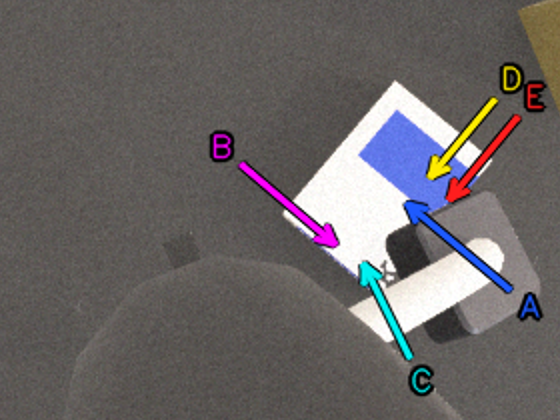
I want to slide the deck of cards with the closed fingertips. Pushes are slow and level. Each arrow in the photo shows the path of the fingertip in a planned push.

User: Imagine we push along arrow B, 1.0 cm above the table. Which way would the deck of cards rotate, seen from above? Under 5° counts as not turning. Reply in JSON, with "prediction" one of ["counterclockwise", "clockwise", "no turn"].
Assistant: {"prediction": "counterclockwise"}
